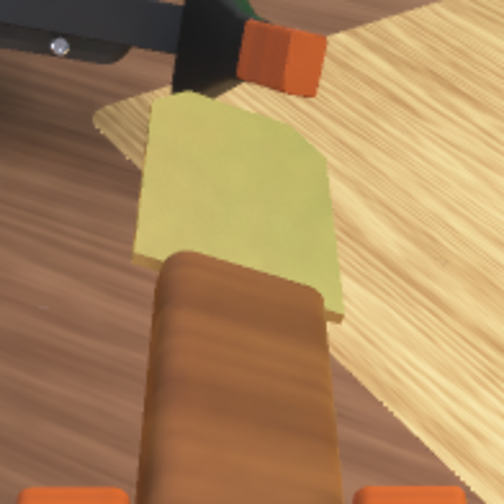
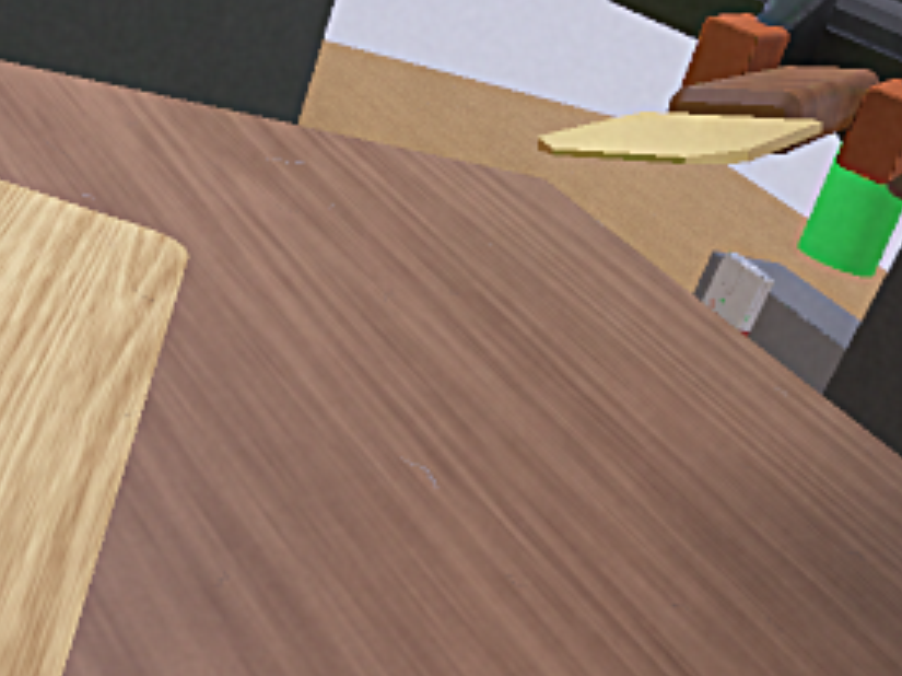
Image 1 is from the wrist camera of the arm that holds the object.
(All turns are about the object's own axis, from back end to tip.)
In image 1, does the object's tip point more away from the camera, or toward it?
Away
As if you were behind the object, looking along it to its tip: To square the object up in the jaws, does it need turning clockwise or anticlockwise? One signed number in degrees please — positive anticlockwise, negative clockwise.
19.7
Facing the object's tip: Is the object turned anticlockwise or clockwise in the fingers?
Anticlockwise
